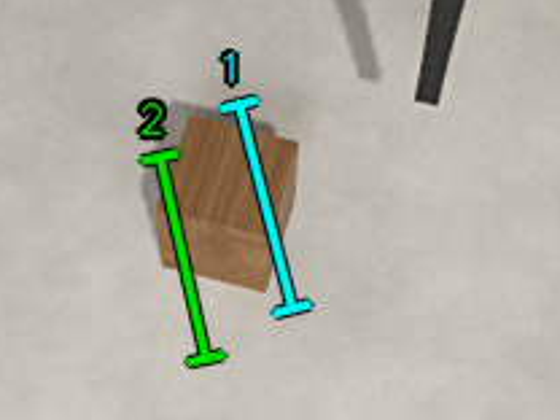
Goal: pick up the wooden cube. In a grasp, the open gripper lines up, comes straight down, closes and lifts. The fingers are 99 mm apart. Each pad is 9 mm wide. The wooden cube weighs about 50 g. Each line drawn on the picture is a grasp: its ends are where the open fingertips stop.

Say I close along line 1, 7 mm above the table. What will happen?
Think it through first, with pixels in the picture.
Open fingertips: (239, 104) and (292, 308)
Way in: clear.
The fingers overlap it by 37 mm from their tips.
They meet a corner or a slope.
That's too steep for friction to hold.
Answer: It slips out as the fingers close.
